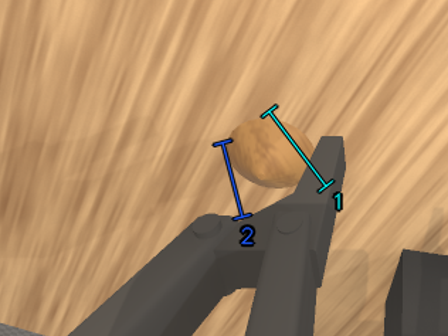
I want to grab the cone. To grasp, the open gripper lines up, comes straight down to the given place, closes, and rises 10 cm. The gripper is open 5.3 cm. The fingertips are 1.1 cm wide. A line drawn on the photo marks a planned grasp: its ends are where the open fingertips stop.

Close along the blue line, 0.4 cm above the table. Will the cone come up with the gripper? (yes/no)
no
